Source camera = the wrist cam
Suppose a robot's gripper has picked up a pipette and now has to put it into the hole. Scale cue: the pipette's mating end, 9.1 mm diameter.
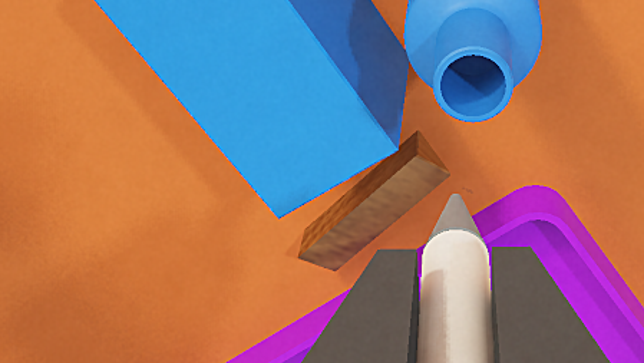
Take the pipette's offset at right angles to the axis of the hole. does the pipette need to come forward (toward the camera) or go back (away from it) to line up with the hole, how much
forward, 2.4 mm
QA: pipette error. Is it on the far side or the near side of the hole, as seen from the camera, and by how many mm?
Far side, 2.4 mm
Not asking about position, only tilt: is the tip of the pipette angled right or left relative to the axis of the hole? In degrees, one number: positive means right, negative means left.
-1
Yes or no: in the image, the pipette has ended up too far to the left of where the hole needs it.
Yes
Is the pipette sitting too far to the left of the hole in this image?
Yes
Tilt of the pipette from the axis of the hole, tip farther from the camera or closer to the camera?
farther
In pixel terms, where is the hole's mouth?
x=473, y=86
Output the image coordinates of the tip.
x=455, y=198
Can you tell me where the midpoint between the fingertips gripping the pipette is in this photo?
x=455, y=303
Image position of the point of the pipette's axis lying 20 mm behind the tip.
x=455, y=259
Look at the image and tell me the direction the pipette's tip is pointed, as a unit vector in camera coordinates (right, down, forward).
[0.02, -0.52, 0.85]
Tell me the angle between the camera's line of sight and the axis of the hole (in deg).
24
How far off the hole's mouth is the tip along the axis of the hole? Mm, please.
36.8 mm
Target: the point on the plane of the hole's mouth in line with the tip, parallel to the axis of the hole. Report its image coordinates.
x=458, y=98
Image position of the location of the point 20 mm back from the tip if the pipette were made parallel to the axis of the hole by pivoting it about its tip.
x=453, y=271
